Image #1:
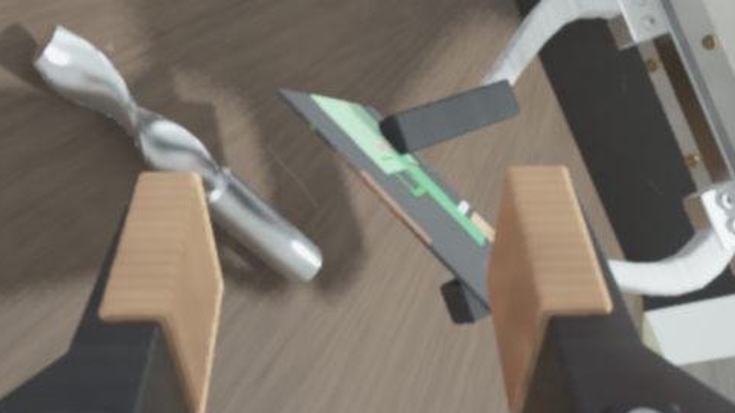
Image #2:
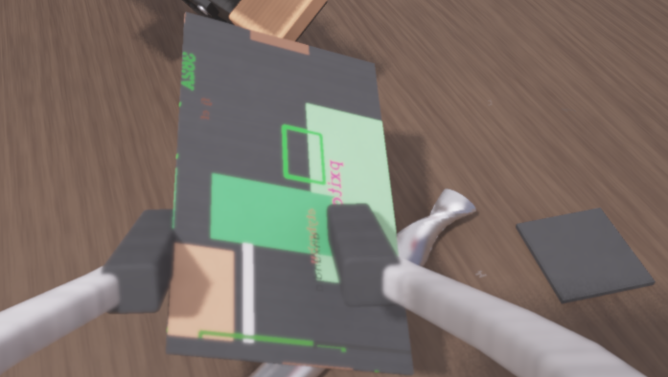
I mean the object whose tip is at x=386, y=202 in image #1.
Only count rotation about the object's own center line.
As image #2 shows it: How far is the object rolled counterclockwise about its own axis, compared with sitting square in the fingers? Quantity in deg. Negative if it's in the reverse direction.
-24
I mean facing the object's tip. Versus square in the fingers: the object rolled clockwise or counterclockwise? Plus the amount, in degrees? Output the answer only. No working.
24° counterclockwise
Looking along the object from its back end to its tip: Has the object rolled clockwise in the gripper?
Yes
